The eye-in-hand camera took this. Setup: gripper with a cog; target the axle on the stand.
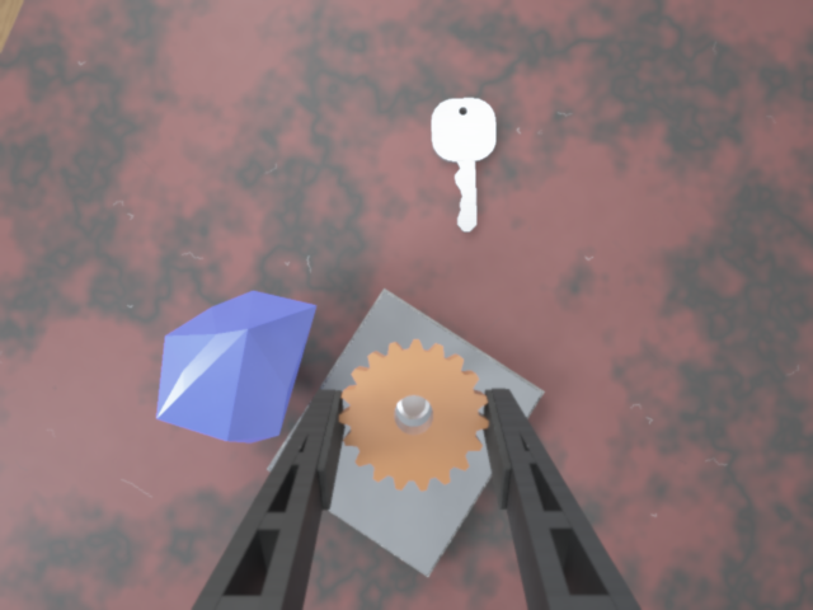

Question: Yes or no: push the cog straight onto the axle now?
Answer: Yes. It's lined up and straight, so guide it straight on.
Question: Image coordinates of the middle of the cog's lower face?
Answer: (413, 408)
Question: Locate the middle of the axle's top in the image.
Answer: (413, 404)
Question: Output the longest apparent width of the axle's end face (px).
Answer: 24 px
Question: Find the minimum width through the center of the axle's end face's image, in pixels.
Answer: 24 px
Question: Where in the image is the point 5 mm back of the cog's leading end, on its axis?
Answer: (413, 411)
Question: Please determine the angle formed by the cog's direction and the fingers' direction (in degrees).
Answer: 29°
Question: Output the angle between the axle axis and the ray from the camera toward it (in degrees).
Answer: 9°
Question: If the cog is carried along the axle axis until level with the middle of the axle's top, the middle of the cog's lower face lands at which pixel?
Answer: (413, 403)
